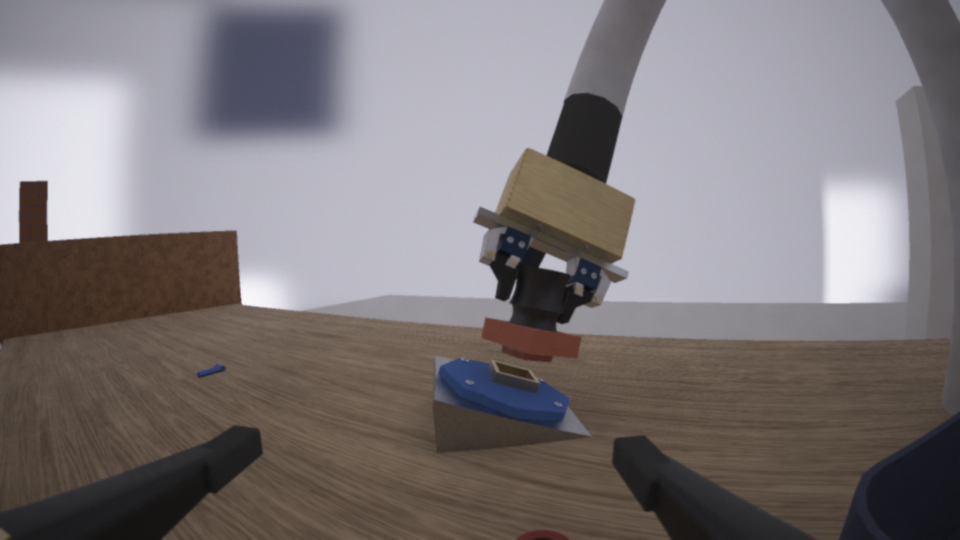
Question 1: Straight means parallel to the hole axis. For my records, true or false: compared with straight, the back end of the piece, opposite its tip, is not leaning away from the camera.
False
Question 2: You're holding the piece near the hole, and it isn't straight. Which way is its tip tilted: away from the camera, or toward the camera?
toward
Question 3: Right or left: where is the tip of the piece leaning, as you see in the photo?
right
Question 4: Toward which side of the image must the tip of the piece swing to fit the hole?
Left
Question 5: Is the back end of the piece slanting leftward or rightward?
It slants leftward.
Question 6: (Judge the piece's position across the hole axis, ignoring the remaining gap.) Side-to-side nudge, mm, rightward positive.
-4.5 mm
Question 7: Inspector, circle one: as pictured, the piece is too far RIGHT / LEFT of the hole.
Right
